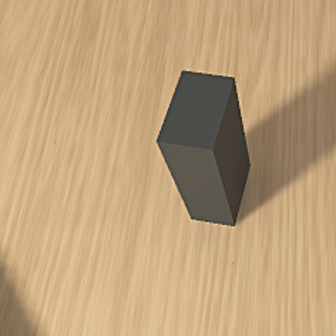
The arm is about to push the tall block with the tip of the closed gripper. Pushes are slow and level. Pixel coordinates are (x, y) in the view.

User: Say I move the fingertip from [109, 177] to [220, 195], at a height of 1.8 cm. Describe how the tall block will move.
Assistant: It slides, and turns counterclockwise by about 40° (seen from above).
